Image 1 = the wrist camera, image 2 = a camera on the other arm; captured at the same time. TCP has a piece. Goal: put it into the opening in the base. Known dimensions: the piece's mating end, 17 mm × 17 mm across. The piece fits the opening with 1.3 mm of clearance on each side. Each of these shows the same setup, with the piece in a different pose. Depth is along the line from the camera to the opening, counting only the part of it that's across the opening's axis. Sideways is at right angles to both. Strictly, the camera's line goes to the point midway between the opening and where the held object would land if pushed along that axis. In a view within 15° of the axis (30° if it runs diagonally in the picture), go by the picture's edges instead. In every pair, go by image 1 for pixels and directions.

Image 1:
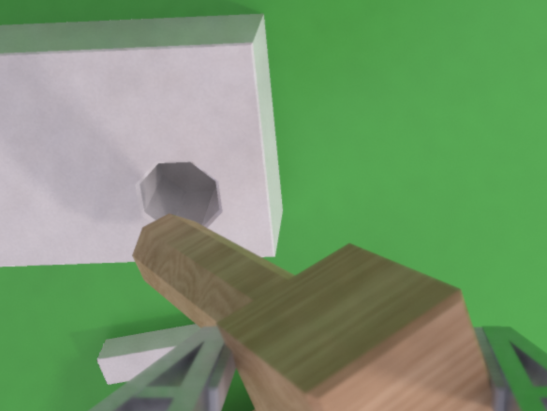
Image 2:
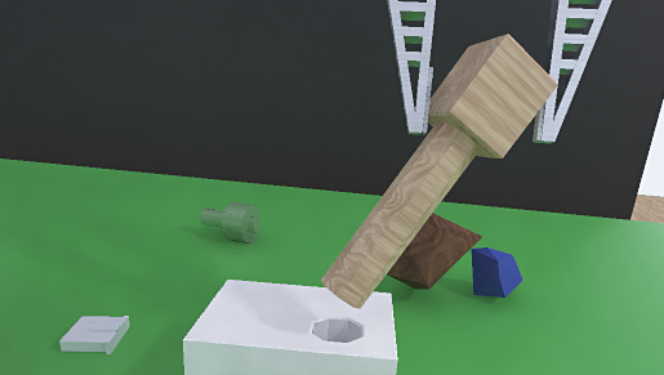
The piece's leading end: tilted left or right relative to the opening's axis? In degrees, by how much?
Left, 21.7°
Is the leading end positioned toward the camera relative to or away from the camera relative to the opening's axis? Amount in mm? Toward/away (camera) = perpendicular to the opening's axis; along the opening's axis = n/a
Away, 4 mm
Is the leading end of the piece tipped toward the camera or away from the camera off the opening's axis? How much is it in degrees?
Away, 28.1°

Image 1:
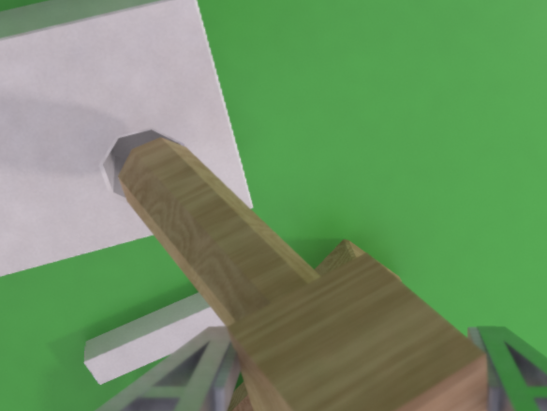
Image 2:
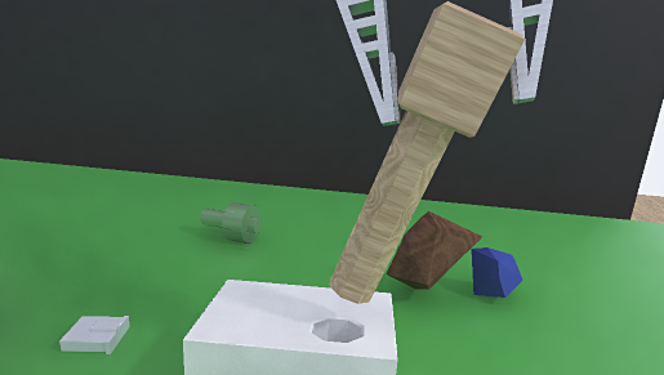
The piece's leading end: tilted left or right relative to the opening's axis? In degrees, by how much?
Left, 19.2°
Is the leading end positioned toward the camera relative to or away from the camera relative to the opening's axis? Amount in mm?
Toward, 6 mm

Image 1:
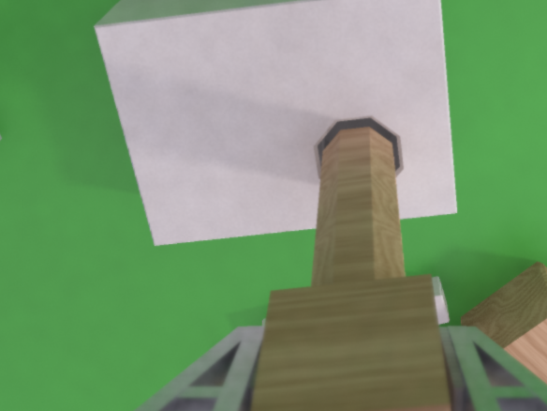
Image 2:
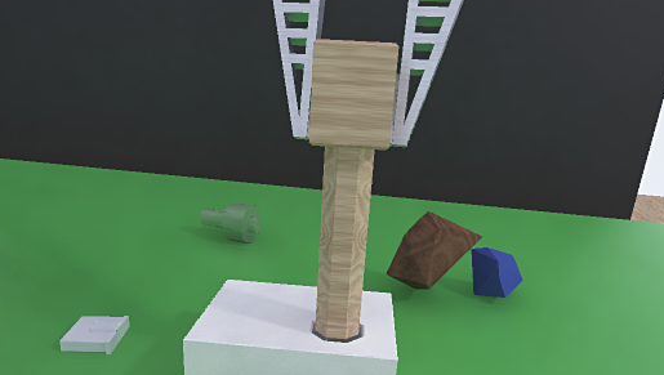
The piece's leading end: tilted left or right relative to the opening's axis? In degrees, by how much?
0.0°
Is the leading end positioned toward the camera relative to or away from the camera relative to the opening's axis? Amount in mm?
0 mm
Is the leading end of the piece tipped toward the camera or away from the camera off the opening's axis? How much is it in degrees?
0.0°
